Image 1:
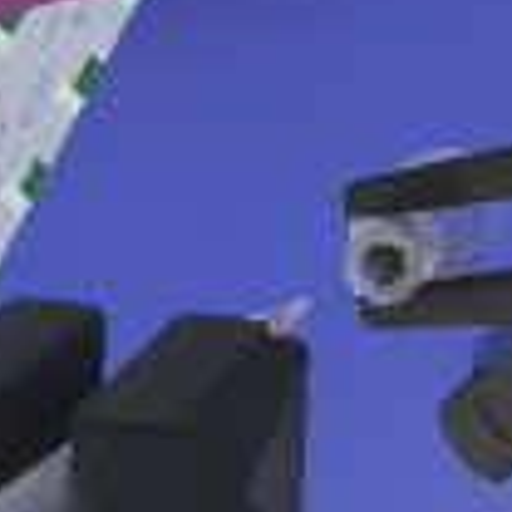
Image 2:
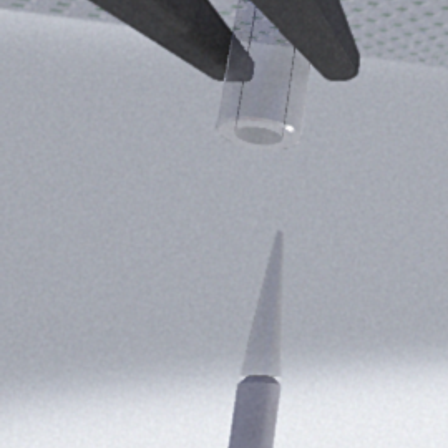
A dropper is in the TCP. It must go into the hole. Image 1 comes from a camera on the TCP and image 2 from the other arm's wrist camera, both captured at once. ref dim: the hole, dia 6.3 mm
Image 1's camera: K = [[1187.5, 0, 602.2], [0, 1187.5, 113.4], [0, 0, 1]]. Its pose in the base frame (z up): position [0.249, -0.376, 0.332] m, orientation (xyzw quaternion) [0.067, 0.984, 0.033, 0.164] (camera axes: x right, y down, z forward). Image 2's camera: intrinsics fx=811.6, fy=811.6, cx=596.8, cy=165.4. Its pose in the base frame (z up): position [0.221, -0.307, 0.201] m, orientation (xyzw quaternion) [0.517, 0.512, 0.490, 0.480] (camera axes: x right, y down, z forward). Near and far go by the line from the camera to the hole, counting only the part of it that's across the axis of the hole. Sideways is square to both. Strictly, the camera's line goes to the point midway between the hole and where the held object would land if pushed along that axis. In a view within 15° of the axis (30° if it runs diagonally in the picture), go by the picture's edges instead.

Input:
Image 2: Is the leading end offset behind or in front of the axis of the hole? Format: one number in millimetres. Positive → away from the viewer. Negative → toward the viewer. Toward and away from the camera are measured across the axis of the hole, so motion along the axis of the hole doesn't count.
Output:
+7
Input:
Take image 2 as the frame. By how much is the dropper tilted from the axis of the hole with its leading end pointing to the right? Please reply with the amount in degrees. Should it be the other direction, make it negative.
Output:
0
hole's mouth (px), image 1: (383, 265)
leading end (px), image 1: (305, 301)
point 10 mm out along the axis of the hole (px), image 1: (369, 278)
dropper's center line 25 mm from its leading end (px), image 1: (246, 348)
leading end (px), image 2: (280, 232)
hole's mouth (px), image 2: (258, 136)
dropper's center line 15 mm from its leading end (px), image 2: (265, 338)
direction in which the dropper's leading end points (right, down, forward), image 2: [-0.02, -0.93, 0.37]
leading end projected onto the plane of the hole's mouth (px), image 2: (290, 158)
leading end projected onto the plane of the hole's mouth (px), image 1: (326, 284)
